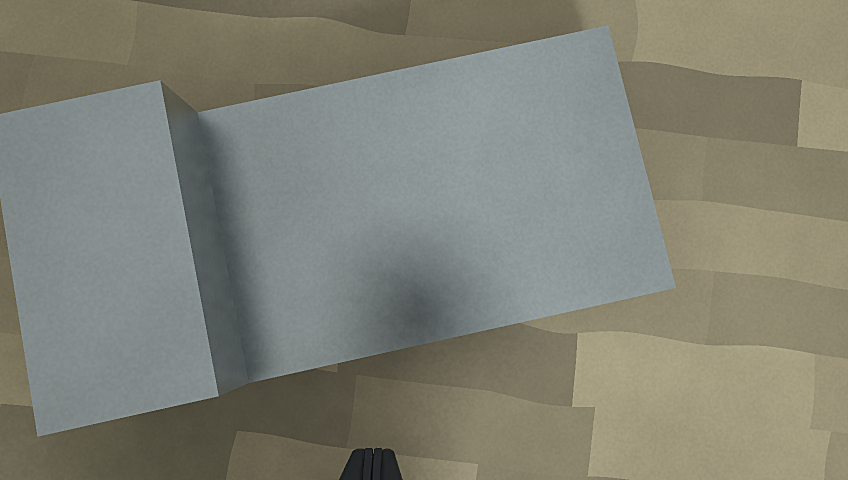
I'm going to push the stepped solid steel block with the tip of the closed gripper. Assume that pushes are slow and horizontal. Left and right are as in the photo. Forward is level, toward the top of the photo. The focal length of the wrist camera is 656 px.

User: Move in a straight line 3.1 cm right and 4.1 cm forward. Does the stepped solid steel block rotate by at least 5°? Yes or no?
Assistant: Yes

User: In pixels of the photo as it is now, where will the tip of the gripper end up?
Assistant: (515, 260)

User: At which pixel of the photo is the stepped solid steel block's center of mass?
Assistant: (309, 228)

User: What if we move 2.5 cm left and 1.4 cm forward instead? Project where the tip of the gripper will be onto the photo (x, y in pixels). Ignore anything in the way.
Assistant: (258, 389)

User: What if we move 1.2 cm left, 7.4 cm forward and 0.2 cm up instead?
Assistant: (322, 110)
